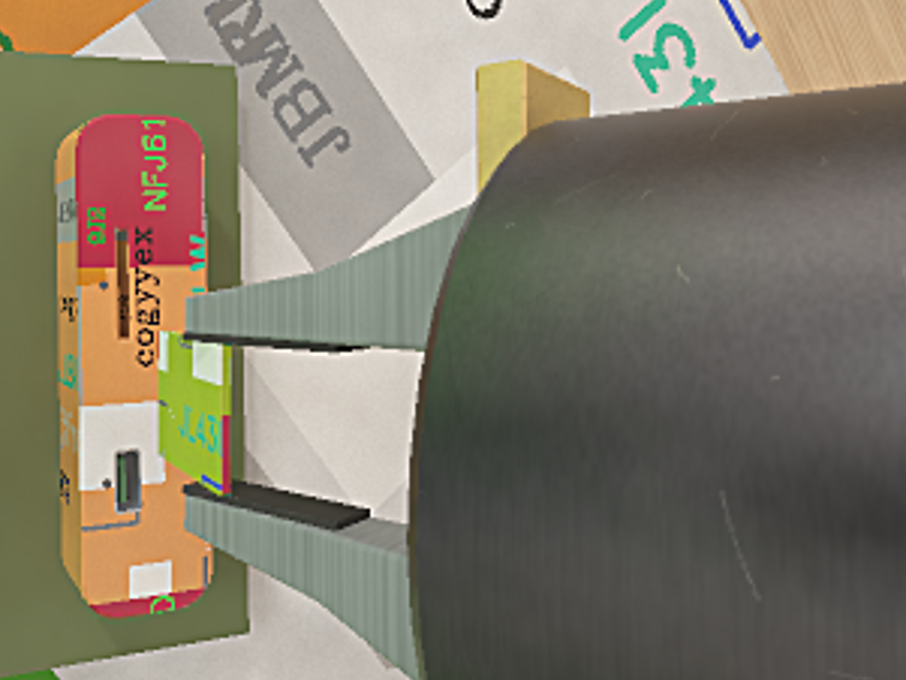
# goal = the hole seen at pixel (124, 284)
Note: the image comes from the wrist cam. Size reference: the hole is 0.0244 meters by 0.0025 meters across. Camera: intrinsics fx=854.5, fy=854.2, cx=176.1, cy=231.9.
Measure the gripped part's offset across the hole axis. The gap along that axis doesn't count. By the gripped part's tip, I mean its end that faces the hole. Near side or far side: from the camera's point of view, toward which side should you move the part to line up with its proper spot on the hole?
Near side
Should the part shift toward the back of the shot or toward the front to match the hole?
Toward the front
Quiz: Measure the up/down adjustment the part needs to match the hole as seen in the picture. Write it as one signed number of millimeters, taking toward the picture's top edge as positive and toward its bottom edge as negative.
+19.7 mm
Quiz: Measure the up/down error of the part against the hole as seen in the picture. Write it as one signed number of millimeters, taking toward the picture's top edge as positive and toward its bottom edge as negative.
-19.7 mm
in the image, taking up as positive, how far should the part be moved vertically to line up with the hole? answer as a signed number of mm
+19.7 mm
